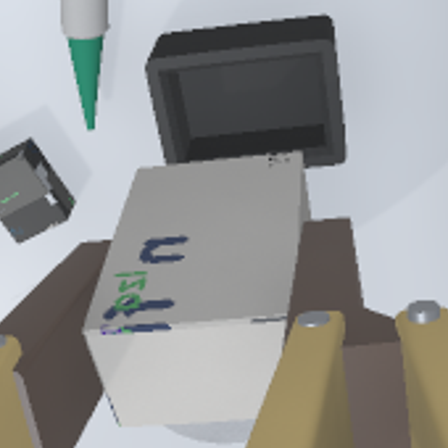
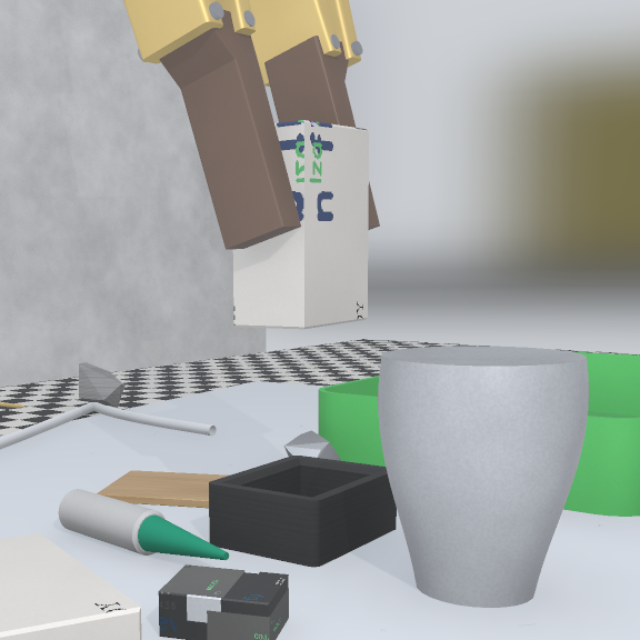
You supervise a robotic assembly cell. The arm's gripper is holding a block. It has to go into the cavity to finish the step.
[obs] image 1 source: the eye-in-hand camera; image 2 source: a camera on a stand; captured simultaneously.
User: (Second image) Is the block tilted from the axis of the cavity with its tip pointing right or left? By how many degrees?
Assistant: 0 degrees
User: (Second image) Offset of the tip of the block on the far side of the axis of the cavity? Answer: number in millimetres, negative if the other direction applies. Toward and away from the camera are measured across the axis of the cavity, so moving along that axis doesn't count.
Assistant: -1.0
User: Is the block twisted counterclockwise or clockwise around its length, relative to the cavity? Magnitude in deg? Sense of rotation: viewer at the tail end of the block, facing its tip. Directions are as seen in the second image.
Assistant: 0 degrees
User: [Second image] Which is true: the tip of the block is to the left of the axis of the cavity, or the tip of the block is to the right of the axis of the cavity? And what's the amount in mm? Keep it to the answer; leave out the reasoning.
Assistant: 1.0 mm left
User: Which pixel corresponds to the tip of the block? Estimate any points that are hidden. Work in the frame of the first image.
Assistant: [227, 204]
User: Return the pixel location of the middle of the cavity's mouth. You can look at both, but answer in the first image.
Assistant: [247, 113]
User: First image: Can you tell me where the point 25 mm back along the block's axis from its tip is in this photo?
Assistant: [217, 268]
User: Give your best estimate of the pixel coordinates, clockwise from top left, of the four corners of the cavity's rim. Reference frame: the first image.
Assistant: [165, 76], [315, 59], [326, 149], [184, 164]
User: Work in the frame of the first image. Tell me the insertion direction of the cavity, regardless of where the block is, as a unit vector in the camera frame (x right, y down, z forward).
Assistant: [-0.09, -0.51, 0.85]
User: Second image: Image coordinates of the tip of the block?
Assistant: [302, 323]
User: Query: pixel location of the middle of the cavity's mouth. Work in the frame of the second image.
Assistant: [304, 475]
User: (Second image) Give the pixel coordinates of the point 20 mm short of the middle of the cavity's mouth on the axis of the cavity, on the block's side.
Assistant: [305, 412]
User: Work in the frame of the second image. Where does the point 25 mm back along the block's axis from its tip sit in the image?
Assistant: [301, 240]
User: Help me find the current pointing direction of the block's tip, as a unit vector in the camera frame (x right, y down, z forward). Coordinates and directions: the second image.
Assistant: [0.03, 0.99, 0.15]
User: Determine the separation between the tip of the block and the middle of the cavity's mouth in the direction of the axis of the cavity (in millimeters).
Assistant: 47.9
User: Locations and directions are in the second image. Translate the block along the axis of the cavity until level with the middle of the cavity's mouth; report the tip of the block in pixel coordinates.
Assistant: [301, 476]
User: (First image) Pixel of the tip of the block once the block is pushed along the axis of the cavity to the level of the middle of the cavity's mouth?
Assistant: [242, 112]
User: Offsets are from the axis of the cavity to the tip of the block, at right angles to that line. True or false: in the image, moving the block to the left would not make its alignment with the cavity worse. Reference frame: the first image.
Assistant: False
